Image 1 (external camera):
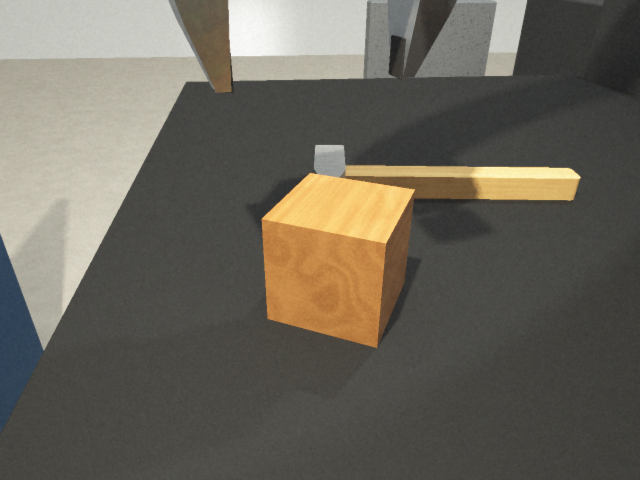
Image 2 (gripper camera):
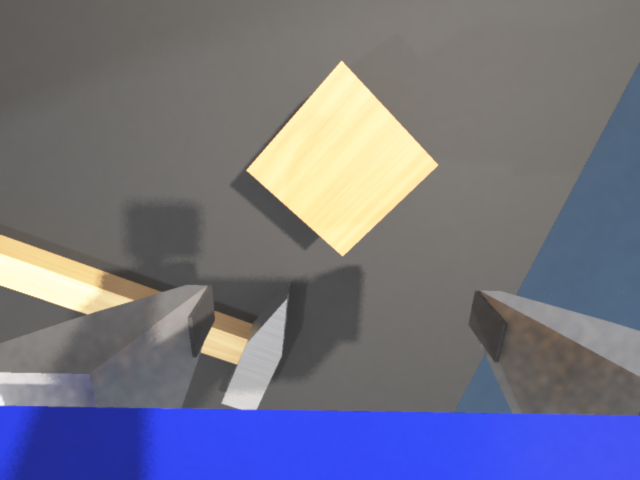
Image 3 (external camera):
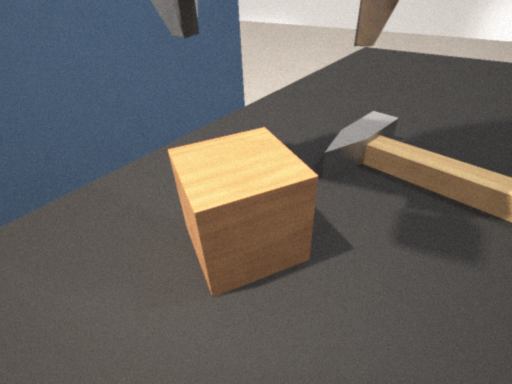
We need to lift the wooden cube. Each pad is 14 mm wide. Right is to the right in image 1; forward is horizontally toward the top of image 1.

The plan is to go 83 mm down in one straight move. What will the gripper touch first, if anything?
Nothing
